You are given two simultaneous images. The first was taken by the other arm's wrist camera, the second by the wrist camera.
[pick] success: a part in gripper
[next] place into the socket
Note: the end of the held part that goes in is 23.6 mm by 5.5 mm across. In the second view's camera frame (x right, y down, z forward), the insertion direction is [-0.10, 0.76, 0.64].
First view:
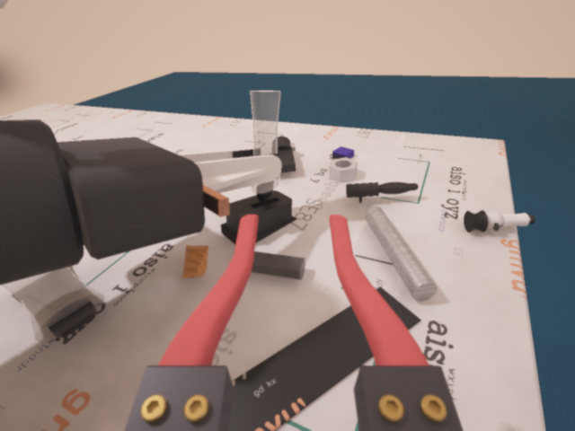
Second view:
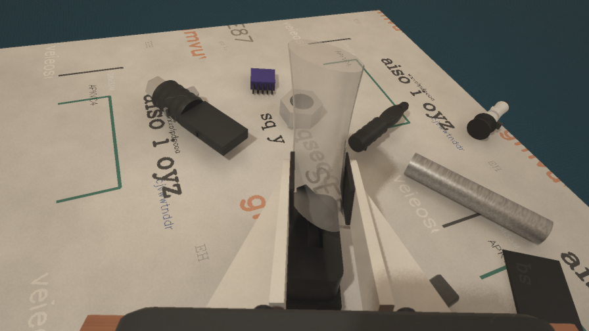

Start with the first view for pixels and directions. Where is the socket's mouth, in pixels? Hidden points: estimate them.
(265, 202)

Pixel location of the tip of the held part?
(265, 198)

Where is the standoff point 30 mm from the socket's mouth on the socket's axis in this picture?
(265, 167)

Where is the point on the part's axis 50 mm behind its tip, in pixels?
(265, 135)

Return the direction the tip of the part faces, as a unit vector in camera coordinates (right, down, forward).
[-0.04, 0.93, 0.37]

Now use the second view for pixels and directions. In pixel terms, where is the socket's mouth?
(315, 225)

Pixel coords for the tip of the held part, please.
(313, 219)

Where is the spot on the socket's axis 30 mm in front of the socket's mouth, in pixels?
(325, 180)

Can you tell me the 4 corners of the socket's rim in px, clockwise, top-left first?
(308, 206), (321, 207), (323, 247), (309, 245)

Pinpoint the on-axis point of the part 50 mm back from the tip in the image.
(318, 129)

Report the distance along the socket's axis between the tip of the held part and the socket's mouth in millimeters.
2.9 mm

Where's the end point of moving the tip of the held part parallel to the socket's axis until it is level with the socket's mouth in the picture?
(312, 223)

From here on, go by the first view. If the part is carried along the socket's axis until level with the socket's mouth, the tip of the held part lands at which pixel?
(265, 201)

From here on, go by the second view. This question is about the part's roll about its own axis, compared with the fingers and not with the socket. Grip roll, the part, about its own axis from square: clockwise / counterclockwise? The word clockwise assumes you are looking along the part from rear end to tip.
counterclockwise

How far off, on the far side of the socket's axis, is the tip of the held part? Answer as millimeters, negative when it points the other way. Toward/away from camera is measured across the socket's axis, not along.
0.9

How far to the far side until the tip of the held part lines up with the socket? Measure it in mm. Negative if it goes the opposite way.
-0.9

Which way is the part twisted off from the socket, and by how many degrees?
Counterclockwise, 31.9°

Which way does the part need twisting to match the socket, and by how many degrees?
Clockwise, 31.9°

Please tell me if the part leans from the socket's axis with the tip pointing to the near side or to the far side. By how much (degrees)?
near side, 3.5°

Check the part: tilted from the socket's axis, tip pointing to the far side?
no

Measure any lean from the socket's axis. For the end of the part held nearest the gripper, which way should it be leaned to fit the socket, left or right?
right

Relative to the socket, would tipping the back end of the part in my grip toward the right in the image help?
Yes
